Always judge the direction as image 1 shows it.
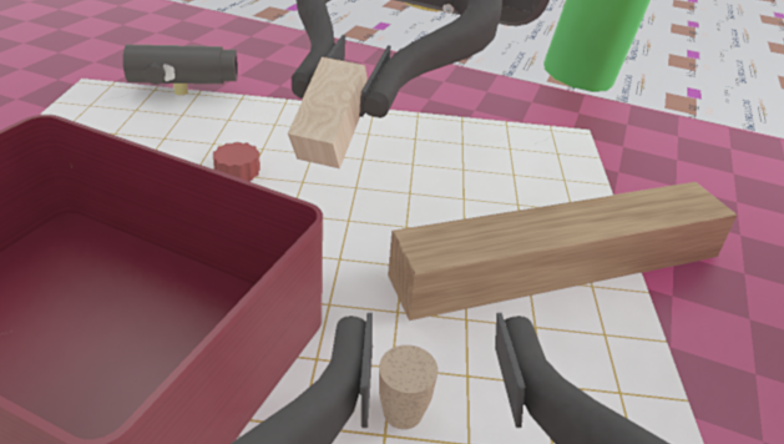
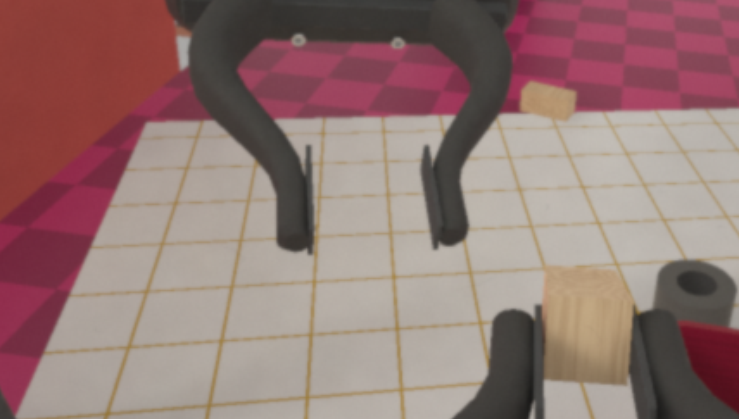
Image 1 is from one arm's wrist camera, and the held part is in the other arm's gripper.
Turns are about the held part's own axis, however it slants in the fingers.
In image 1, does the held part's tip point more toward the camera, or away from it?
Toward
